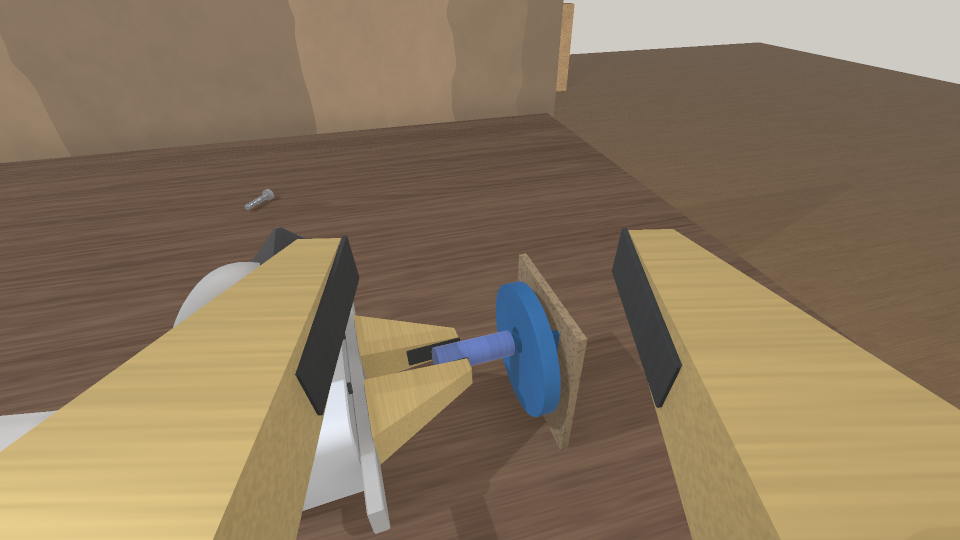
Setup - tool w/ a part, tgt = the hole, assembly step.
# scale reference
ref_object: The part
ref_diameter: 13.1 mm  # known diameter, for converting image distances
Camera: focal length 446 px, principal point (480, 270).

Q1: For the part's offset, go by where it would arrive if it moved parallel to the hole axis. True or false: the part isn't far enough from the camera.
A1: False
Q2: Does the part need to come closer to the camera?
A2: Yes.
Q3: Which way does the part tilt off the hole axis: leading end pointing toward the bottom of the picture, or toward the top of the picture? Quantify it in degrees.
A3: 1° up
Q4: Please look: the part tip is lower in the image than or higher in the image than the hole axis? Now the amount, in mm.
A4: 0.4 mm lower
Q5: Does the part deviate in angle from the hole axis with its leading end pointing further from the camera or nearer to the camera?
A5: further
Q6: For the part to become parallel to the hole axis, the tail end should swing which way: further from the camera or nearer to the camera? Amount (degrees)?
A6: 7° further
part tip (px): (509, 342)
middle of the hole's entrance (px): (517, 340)
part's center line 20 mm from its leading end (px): (473, 351)
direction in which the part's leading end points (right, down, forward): [0.92, -0.16, 0.35]
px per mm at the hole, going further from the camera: 0.6
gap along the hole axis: 3.2 mm
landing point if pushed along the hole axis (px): (515, 341)
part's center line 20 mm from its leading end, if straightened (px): (472, 351)
